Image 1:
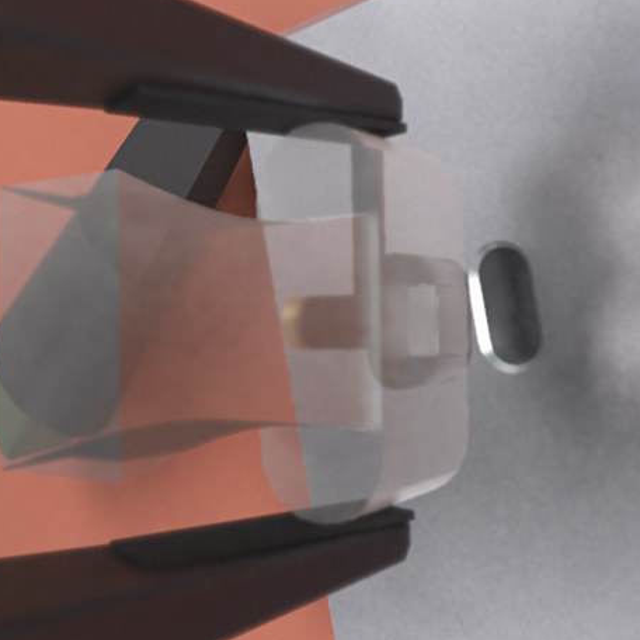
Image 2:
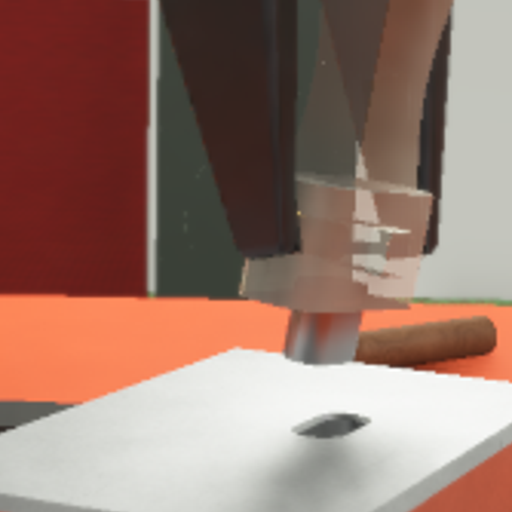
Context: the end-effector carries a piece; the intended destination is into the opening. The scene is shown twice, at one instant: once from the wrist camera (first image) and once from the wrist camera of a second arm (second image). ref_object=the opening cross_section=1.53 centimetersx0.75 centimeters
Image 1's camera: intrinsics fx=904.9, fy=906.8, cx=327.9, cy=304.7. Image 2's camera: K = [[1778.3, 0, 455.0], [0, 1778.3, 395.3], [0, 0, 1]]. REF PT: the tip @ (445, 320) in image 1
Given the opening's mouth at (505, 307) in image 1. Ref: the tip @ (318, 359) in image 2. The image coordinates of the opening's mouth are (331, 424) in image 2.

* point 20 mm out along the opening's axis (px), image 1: (416, 327)
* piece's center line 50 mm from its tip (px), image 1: (144, 325)
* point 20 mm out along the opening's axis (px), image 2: (336, 297)
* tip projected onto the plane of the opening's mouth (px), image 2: (316, 423)
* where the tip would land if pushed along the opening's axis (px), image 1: (487, 310)

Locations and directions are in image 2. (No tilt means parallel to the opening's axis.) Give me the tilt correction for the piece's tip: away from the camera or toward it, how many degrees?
Away from the camera, 2°

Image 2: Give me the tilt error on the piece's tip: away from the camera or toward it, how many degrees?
Toward the camera, 2°

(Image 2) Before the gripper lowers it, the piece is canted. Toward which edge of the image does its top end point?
Right

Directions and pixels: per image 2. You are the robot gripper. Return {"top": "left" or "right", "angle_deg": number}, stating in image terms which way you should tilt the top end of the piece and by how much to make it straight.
{"top": "left", "angle_deg": 9}

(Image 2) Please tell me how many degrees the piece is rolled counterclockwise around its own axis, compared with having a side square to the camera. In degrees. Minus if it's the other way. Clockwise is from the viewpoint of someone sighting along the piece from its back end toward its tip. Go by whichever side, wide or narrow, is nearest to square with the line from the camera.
-29

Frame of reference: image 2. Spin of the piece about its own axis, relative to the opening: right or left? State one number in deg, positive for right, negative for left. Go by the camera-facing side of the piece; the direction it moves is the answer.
-7

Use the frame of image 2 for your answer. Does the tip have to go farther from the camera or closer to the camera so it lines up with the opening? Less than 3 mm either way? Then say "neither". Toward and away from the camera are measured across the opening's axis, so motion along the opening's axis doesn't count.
neither

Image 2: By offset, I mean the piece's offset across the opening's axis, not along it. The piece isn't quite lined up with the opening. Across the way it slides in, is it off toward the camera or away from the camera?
away
